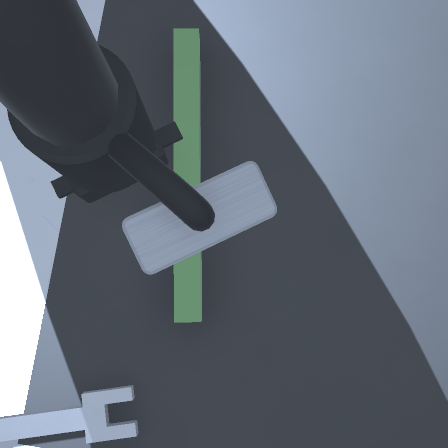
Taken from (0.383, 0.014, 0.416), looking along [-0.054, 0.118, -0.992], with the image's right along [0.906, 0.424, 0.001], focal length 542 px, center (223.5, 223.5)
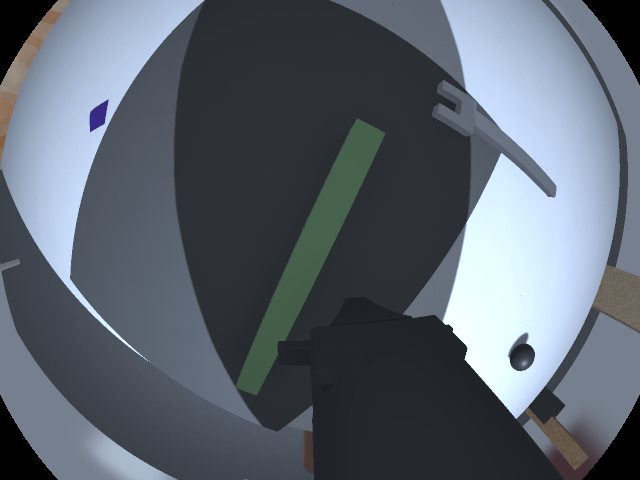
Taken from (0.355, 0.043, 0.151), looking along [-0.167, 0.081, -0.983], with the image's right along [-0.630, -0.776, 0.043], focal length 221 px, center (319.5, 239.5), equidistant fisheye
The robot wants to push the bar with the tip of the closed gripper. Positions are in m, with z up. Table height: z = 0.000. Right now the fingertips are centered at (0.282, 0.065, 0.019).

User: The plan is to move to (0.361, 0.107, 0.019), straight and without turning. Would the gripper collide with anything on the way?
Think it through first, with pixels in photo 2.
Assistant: Path of the gripper's tip: (354, 306) to (228, 257)
Height above the table: 0.019 m to 0.019 m
After 0.024 m, a finger hits the bar at (310, 287).
Answer: Yes.

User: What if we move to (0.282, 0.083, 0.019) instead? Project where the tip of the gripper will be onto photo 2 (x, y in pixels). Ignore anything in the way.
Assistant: (333, 322)

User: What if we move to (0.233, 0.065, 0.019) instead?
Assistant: (389, 345)

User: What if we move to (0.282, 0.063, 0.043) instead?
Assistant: (364, 323)

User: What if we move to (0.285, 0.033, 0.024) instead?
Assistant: (391, 276)
